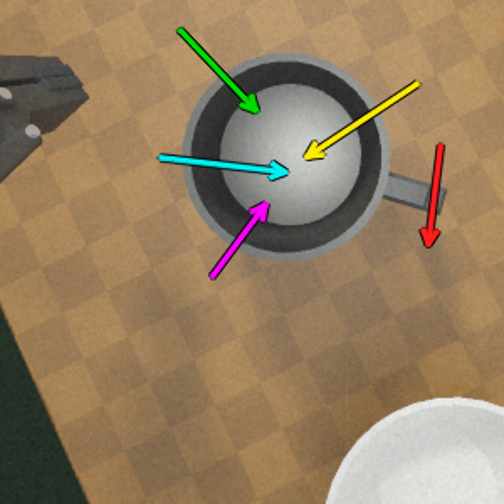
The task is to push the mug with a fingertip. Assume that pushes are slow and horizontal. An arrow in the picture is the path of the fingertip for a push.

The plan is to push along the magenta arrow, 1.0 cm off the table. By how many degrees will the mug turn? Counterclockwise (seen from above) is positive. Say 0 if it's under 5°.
0
